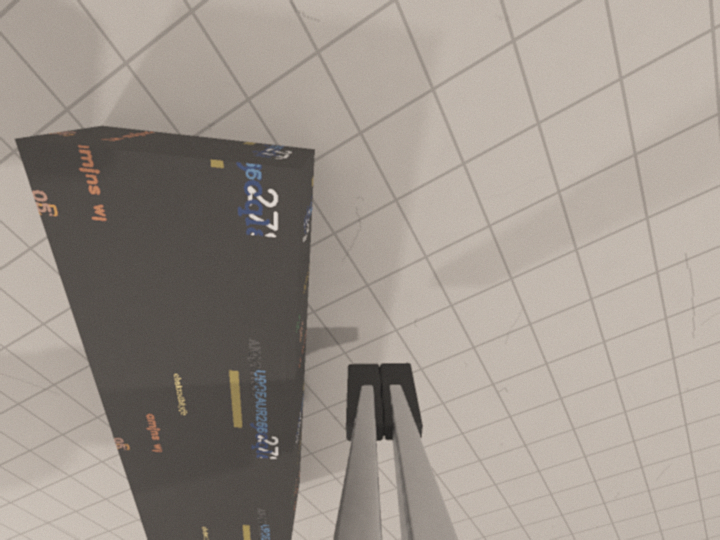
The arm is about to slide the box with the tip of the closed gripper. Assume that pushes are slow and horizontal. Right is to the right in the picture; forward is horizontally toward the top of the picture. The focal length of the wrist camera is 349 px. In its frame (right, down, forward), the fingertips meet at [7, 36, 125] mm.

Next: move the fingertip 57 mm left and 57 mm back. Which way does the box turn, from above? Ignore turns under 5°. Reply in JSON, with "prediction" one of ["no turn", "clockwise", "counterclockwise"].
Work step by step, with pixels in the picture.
The push goes from [379, 370] to [243, 469].
In the picture, it goes mostly left.
The center of mass is at [216, 382]. Projected to the push's height, it's at [205, 404].
The push's line passes below the center of mass.
Pushing left, below the center of mass, turns it clockwise.
Answer: {"prediction": "clockwise"}
